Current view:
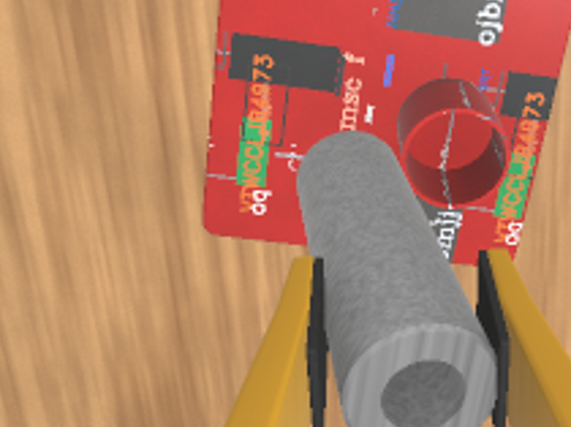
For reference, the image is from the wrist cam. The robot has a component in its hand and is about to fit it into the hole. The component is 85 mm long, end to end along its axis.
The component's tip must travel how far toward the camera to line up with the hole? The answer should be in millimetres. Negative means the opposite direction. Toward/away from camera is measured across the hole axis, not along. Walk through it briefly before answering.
Tip at (348, 179), hole at (456, 159)
Gap along the axis ≈ 13.9 mm
Pushed straight in, it lands at (349, 158)
Its miss has a component of 14.5 px toward the camera
Scale that way ≈ 3.24 px/mm
Offset = 14.5 / 3.24 = 4.5 mm
=> -4.5
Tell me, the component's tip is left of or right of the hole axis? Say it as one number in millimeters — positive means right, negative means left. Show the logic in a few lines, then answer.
Tip at (348, 179), hole at (456, 159)
Gap along the axis ≈ 13.9 mm
Pushed straight in, it lands at (349, 158)
Its miss has a component of 105.6 px left
Scale that way ≈ 3.55 px/mm
Offset = 105.6 / 3.55 = 29.7 mm
=> -29.7
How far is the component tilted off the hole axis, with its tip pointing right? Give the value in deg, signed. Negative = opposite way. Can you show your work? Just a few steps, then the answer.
Tip at (348, 179)
50 mm back along its center line: (384, 282)
If it were straight, that would be at (345, 283)
The difference has a component of 38.0 px right
At about 4.82 px/mm, that's 38.0 / 4.82 = 7.9 mm
Its tail end leans asin(7.9 / 50) = 9° that way, so its tip points left
=> -9
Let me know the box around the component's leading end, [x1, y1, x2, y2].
[296, 131, 400, 225]
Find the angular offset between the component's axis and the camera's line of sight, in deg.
27 degrees
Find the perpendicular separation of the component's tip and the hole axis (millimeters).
30.1 mm
